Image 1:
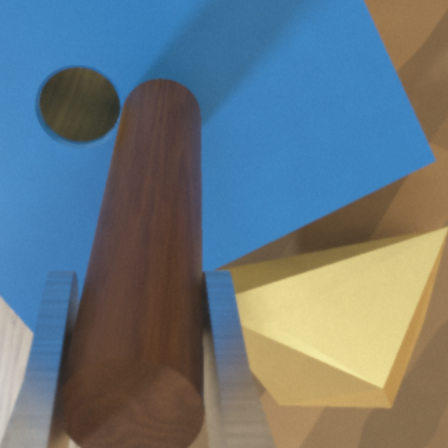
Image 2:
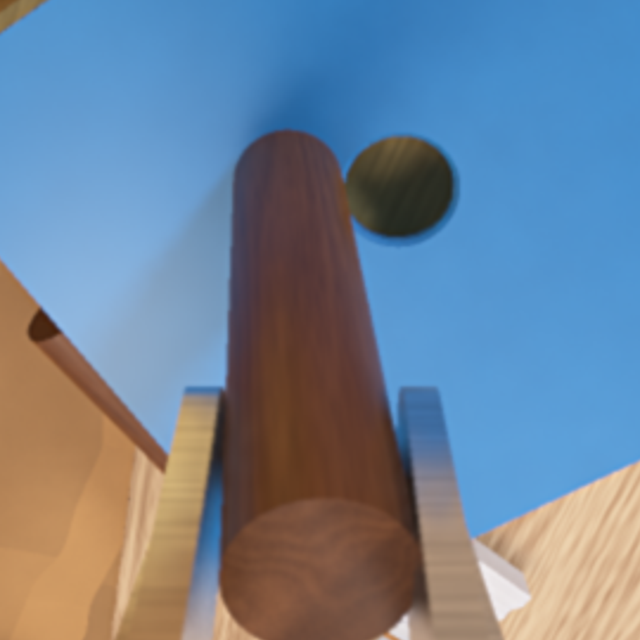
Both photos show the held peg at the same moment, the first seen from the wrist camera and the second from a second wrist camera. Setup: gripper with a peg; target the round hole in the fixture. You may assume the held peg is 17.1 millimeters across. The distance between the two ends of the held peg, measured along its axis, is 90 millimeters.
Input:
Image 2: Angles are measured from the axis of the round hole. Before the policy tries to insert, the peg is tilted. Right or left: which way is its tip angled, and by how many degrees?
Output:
Left, 2.6 degrees
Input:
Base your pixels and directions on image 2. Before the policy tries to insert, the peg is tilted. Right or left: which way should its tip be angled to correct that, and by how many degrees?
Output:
Right, 2.6 degrees
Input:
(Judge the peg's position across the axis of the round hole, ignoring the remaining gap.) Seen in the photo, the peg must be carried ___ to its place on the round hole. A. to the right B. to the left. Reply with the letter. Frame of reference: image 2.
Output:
A
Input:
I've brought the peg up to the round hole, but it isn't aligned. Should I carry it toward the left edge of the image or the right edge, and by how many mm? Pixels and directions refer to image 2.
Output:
The right edge, 17.3 mm
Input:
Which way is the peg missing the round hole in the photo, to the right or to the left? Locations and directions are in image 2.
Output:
It's missing it to the left.
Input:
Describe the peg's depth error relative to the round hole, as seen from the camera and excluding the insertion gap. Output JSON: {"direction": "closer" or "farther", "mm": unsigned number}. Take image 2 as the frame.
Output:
{"direction": "closer", "mm": 3.2}
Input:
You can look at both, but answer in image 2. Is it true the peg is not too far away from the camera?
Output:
Yes
